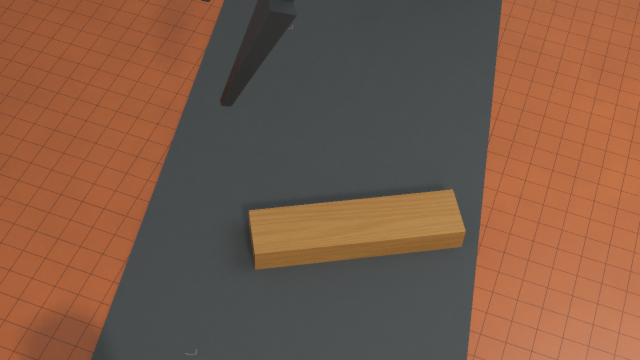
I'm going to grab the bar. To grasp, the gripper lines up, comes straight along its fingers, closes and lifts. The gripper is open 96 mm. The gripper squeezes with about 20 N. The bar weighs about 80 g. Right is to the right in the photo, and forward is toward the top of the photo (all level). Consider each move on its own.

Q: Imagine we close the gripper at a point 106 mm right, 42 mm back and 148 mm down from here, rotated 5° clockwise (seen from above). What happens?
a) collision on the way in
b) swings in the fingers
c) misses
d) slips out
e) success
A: e

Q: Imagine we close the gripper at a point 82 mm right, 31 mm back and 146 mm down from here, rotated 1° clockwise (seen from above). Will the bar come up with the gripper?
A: Yes

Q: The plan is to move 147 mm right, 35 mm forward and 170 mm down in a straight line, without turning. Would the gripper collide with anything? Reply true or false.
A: true

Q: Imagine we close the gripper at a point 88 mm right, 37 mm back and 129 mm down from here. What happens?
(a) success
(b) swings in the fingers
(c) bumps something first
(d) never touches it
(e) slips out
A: d

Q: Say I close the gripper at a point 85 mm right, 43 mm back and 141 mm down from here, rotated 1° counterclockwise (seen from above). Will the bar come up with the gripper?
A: Yes.

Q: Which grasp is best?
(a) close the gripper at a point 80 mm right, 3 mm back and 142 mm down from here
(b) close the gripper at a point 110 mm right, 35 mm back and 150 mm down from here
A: (b)

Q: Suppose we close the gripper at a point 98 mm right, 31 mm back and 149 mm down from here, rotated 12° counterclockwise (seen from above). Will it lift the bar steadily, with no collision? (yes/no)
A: yes

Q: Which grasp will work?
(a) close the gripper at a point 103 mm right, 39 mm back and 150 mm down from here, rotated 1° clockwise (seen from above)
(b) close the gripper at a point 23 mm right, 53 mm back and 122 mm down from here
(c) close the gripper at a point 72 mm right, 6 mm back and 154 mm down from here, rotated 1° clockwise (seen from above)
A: (a)
